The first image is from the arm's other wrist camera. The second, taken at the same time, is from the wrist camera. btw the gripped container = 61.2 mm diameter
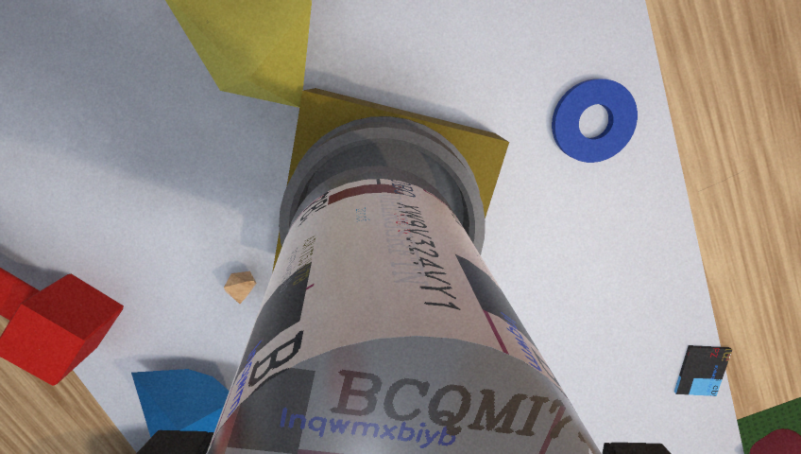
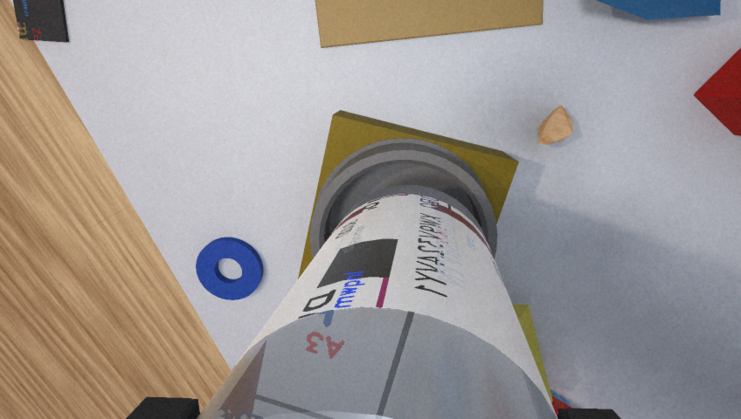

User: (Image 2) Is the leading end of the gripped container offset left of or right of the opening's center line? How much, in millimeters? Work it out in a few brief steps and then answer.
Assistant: Leading end at (408, 259), opening at (402, 242)
Gap along the axis ≈ 17.5 mm
Pushed straight in, it lands at (407, 242)
Its miss has a component of 4.4 px right
Scale that way ≈ 2.3 px/mm
Offset = 4.4 / 2.3 = 1.9 mm
So: right, 1.9 mm
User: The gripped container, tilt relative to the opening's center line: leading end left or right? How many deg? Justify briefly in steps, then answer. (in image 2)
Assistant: Leading end at (408, 259)
50 mm back along its center line: (400, 325)
If it were straight, that would be at (416, 332)
The difference has a component of 15.5 px left
At about 3.57 px/mm, that's 15.5 / 3.57 = 4.3 mm
Its tail end leans asin(4.3 / 50) = 5° that way, so its leading end points right
So: right, 5°
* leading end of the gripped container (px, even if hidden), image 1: (375, 248)
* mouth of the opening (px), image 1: (382, 232)
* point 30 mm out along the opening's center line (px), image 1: (379, 262)
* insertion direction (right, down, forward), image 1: [0.00, -0.32, 0.95]
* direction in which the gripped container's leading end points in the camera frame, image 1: [-0.09, -0.36, 0.93]
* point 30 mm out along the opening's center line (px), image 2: (405, 273)
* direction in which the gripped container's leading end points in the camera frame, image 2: [0.14, -0.25, 0.96]
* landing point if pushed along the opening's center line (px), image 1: (377, 232)
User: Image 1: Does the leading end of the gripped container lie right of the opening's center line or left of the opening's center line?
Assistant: left
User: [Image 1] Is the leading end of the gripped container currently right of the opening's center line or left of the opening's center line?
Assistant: left
